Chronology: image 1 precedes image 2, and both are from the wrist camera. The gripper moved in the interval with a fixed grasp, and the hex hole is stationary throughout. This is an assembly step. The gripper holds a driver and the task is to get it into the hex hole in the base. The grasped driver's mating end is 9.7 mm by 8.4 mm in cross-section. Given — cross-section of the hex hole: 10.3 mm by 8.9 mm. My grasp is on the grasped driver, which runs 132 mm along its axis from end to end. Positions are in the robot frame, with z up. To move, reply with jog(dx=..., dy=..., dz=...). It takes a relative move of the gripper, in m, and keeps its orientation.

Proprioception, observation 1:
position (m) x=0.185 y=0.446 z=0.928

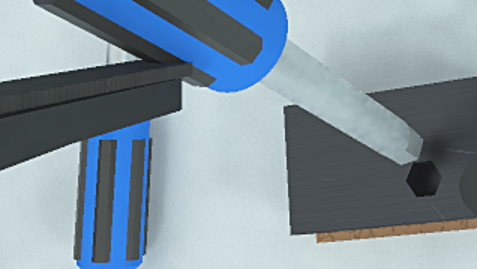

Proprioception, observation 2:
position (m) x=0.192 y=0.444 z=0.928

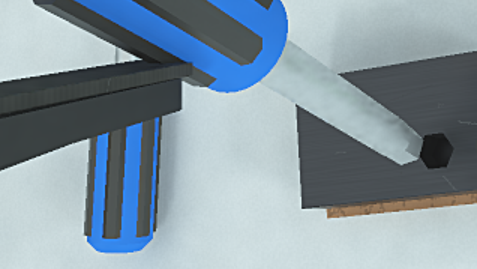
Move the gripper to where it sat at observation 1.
jog(dx=-0.007, dy=0.002, dz=0.000)
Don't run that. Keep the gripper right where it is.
jog(dx=0.000, dy=0.000, dz=0.000)
